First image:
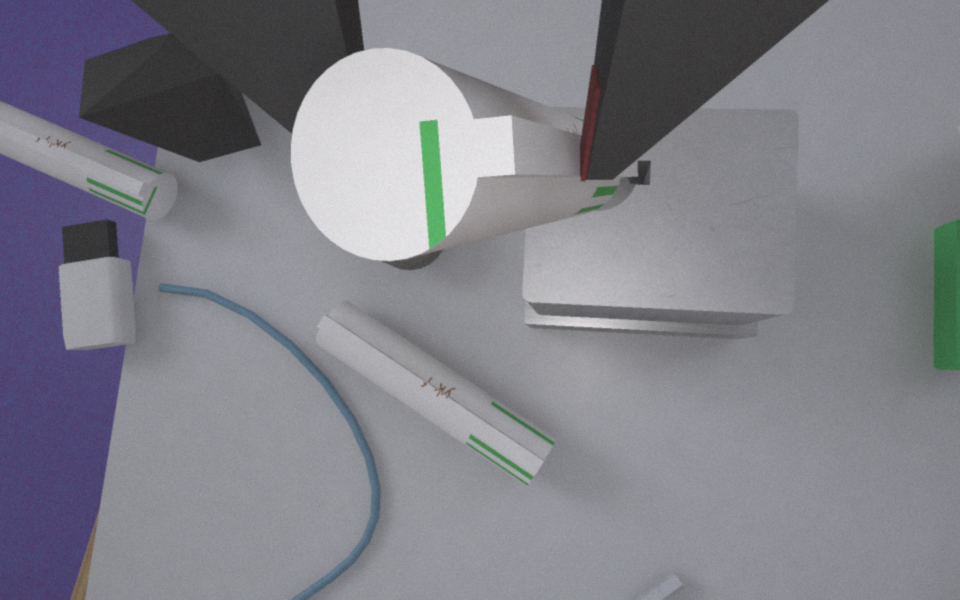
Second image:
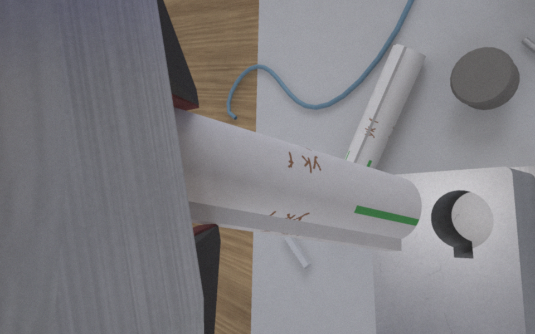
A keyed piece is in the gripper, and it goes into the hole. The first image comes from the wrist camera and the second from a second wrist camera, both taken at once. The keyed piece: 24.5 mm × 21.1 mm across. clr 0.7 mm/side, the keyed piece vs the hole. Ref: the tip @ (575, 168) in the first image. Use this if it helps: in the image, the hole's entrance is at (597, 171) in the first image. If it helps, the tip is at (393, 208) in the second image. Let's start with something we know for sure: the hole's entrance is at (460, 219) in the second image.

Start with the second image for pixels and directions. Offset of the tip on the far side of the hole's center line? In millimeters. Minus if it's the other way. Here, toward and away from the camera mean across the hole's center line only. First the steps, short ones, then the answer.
The second image: tip at (393, 208), hole at (460, 219)
The first image: tip at (575, 168), hole at (597, 171)
Let g be the gap along the axis, d the offset away from the second image's camera, and s the offset downward in the second image
s ≈ -6.2 mm
In the second image it looks 19.0 mm out along the axis: 0.27 g + 0.96 d + 0.06 s = 19.0
In the first image it looks 0.4 mm out along the axis: 0.26 g - 0.96 d + 0.12 s = 0.4
Solving: g = 38.7 mm, d = 9.3 mm
Final answer: 9.3

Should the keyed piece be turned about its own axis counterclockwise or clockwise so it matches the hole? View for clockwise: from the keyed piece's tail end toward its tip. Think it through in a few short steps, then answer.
Across its tip, its midline runs from (392, 172) to (394, 245)
Matched to the hole, that would run from (395, 172) to (392, 245)
So it's rolled about 4° counterclockwise
Final answer: clockwise

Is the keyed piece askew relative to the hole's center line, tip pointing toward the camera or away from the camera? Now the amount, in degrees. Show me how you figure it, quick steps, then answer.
Tip at (393, 208)
50 mm back along its center line: (270, 178)
If it were straight, that would be at (305, 212)
The difference has a component of 37.3 px away from the camera
At about 3.2 px/mm, that's 37.3 / 3.2 = 11.7 mm
Its tail end leans asin(11.7 / 50) = 14° that way, so its tip points toward the camera
Final answer: toward, 14°

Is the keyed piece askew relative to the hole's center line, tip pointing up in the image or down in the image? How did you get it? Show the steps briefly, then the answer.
Tip at (393, 208)
50 mm back along its center line: (270, 178)
If it were straight, that would be at (305, 212)
The difference has a component of 40.1 px up in the image
At about 4.01 px/mm, that's 40.1 / 4.01 = 10.0 mm
Its tail end leans asin(10.0 / 50) = 12° that way, so its tip points down in the image
Final answer: down
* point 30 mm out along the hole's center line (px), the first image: (599, 138)
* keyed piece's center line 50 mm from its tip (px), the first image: (514, 164)
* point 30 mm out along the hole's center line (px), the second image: (434, 223)
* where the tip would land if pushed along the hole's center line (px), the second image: (433, 206)
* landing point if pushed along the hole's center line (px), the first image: (576, 205)
